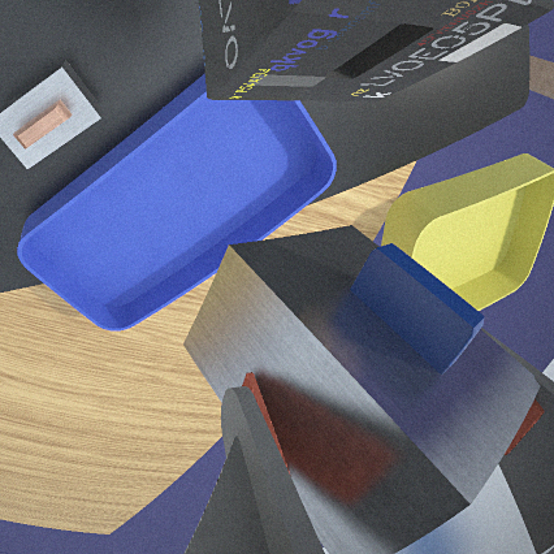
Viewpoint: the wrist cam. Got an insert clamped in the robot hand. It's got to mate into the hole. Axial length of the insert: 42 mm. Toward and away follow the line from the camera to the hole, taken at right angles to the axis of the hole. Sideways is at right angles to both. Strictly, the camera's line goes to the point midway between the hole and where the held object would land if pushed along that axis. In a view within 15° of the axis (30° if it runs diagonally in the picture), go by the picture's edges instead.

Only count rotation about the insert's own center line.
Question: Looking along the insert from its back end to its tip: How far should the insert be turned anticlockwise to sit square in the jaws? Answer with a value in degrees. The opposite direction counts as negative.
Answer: 19.6
